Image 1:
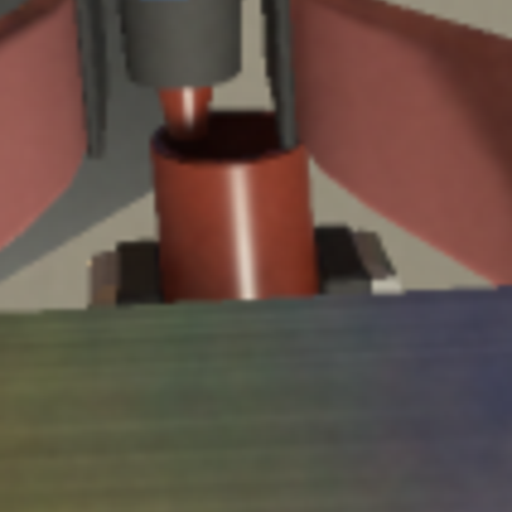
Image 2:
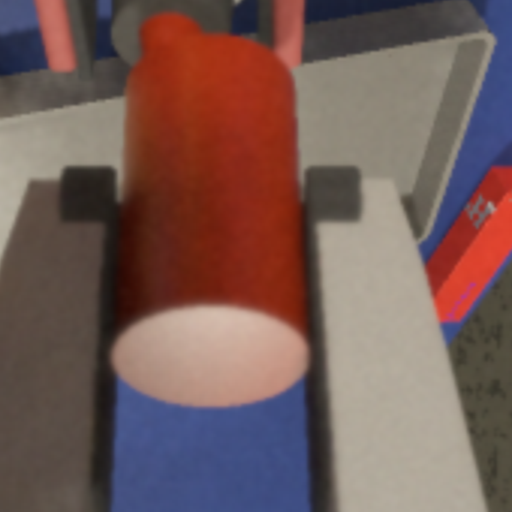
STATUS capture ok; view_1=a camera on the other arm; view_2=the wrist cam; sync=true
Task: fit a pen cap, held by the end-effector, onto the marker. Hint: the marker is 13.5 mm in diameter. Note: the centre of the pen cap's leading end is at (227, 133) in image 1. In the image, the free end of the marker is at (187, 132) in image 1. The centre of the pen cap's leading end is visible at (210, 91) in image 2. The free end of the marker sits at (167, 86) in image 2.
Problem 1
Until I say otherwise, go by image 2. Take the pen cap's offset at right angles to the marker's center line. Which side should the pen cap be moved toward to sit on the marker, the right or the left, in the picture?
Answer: left

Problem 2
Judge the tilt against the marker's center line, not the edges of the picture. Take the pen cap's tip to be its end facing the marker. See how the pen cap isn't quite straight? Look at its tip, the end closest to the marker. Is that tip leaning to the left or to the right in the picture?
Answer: Left
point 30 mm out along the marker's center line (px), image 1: (201, 393)
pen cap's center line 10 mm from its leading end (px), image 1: (234, 221)
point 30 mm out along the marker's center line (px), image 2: (151, 345)
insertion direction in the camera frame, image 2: [0.03, -0.81, 0.58]
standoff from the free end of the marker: 0.4 mm
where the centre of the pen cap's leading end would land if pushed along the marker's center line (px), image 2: (210, 88)
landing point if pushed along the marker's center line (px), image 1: (227, 130)

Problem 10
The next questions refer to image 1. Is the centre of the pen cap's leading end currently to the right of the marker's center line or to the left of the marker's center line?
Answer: right
